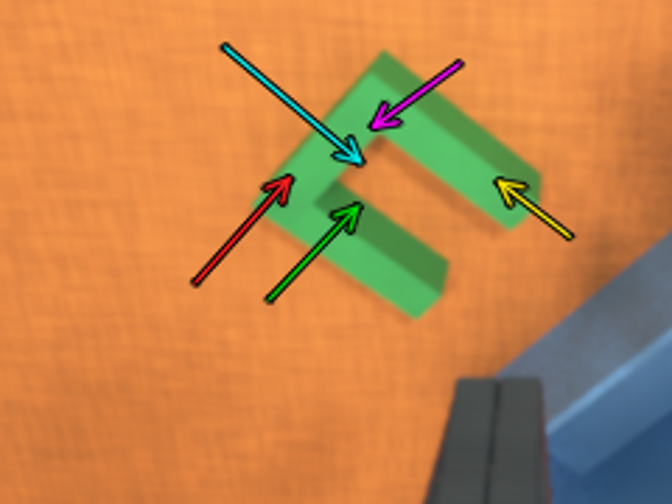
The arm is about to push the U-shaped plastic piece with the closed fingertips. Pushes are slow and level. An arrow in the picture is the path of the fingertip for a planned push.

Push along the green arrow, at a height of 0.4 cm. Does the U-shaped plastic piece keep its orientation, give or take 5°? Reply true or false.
true
